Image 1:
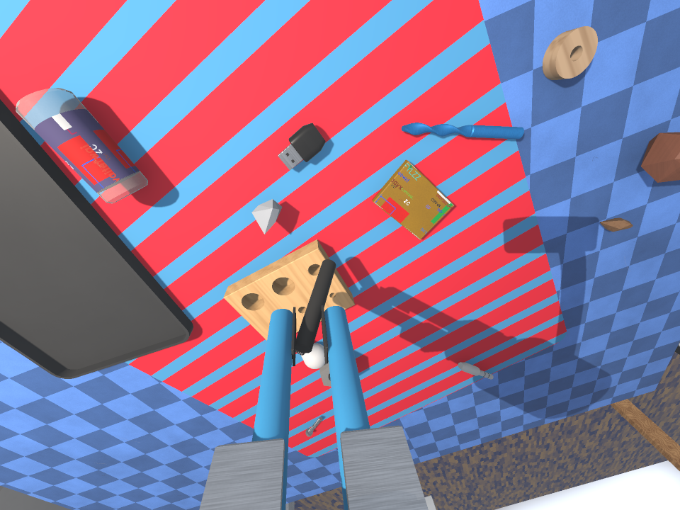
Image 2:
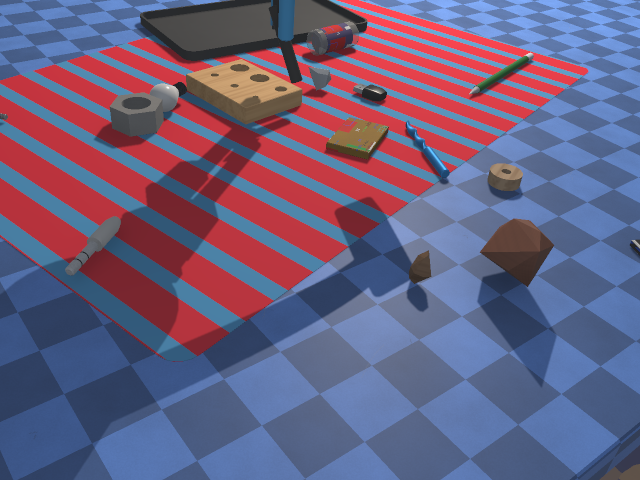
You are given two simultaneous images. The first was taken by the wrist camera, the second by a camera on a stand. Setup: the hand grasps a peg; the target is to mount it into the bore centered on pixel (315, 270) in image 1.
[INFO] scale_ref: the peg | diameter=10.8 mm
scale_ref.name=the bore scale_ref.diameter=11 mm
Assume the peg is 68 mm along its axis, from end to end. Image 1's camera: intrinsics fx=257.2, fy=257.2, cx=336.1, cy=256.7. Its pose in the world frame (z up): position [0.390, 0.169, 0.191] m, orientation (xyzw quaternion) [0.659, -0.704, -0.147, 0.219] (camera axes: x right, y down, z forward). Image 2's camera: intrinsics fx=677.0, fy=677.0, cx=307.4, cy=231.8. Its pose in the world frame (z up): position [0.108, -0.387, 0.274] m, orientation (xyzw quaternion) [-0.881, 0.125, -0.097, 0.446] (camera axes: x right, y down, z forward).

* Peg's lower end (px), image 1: [329, 263]
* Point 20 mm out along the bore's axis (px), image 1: [316, 285]
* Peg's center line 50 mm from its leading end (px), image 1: [310, 322]
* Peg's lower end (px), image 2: [297, 81]
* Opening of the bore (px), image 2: [280, 88]
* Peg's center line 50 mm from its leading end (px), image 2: [280, 26]
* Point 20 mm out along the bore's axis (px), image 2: [281, 68]
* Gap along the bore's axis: 10.9 mm
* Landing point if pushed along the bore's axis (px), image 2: [296, 92]
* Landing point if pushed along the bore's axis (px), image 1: [328, 256]
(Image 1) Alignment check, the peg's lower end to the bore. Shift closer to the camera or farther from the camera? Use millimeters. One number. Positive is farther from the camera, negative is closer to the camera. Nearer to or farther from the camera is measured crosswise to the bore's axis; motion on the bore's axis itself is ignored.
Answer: 11.2
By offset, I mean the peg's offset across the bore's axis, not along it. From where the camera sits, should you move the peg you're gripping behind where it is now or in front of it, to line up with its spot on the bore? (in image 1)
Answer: Behind
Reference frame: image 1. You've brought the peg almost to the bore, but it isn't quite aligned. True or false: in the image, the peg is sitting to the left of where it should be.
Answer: False
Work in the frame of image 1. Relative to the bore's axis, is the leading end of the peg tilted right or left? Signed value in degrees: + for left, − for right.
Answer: -19.5
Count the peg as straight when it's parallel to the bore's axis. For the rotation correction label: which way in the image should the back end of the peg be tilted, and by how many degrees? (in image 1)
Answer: Right, 19.5°
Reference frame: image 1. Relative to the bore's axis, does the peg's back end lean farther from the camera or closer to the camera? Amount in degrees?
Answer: Farther, 14.8 deg
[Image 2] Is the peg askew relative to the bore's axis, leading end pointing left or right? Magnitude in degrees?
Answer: Right, 19.9 deg
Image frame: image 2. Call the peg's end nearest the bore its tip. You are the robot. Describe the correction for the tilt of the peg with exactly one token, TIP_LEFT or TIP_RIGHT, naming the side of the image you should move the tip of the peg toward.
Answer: TIP_LEFT
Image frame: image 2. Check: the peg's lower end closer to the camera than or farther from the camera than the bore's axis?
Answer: Closer
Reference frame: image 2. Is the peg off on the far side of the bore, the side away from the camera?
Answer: No
